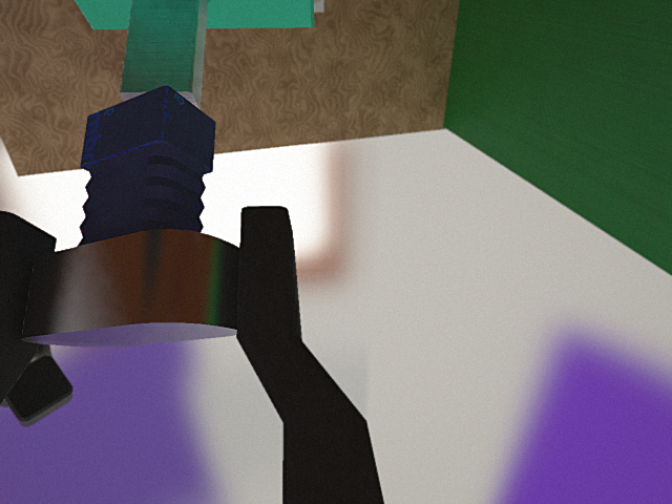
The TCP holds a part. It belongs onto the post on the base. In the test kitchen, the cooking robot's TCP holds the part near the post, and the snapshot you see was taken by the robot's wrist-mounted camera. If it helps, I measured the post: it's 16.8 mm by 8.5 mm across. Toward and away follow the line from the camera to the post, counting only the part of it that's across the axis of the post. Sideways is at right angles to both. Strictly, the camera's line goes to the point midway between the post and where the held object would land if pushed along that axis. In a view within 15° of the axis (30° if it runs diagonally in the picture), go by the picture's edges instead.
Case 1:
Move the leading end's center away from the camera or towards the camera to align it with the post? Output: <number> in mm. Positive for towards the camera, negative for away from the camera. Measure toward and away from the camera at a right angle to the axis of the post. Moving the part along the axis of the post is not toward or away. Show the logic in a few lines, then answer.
Leading end at (153, 119), post at (161, 103)
Gap along the axis ≈ 6.6 mm
Pushed straight on, it lands at (155, 94)
Its miss has a component of 7.5 px towards the camera
Scale that way ≈ 2.47 px/mm
Offset = 7.5 / 2.47 = 3.0 mm
Final answer: -3.0

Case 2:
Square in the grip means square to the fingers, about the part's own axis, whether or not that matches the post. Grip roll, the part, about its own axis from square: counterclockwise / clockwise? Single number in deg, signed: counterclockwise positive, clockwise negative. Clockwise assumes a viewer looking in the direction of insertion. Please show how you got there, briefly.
Across its leading end, its midline runs from (124, 100) to (178, 135)
Square in the fingers, that would run from (139, 97) to (164, 137)
So it's rolled about 26° counterclockwise
Final answer: 26

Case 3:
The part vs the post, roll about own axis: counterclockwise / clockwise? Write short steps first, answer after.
Across its leading end, its midline runs from (124, 100) to (178, 135)
Matched to the post, that would run from (139, 97) to (164, 137)
So it's rolled about 26° counterclockwise
Final answer: Counterclockwise
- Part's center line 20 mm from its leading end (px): (144, 200)
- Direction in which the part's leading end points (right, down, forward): [-0.03, -0.96, 0.29]
